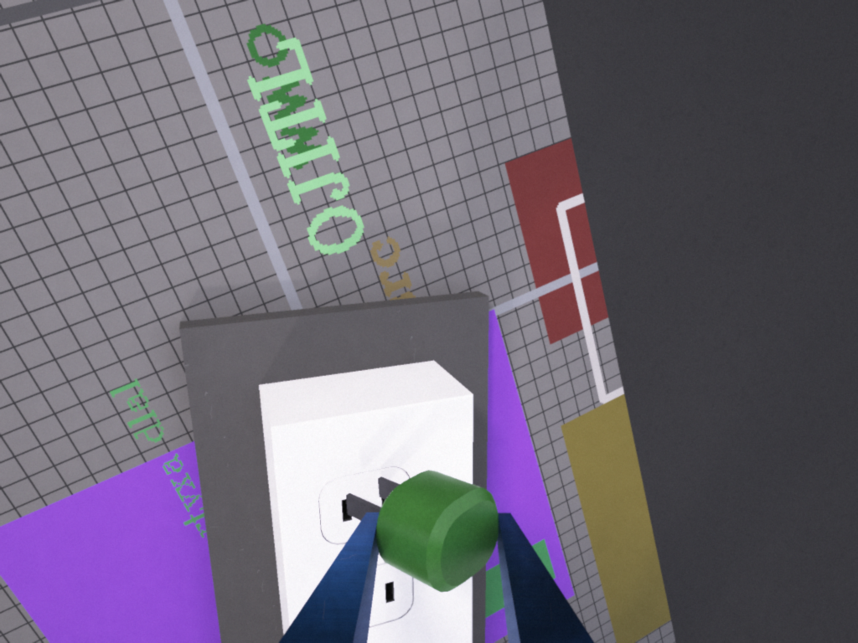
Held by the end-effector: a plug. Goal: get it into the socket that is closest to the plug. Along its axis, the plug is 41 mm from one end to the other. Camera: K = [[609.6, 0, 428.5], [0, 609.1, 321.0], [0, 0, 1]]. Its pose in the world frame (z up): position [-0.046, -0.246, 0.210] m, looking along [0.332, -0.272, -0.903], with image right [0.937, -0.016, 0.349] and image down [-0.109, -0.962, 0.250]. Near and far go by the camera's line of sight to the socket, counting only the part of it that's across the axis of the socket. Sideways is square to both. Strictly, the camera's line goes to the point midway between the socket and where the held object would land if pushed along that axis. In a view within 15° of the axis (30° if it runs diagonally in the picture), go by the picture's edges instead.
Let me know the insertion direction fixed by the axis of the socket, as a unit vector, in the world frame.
[0.00, 0.00, -1.00]

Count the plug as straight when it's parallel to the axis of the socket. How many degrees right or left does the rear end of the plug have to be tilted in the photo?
27.0° left.

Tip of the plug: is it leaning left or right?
Left.

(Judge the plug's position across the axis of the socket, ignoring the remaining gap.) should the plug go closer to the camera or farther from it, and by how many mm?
farther from the camera, 7.3 mm

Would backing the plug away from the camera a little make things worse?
No

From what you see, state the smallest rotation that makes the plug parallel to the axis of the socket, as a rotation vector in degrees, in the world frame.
[4, -27, 0]

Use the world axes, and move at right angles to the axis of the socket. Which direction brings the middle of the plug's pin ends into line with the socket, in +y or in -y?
-y

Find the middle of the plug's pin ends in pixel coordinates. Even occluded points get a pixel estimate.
(363, 494)

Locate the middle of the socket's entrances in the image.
(366, 505)

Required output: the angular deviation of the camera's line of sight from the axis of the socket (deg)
34.7°

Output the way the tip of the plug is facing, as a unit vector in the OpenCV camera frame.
[-0.74, -0.11, 0.67]

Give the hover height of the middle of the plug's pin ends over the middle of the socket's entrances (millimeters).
4.8 mm

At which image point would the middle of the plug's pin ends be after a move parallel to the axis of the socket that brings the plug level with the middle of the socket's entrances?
(360, 486)

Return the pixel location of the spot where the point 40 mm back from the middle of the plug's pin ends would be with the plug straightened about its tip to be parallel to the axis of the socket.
(405, 578)
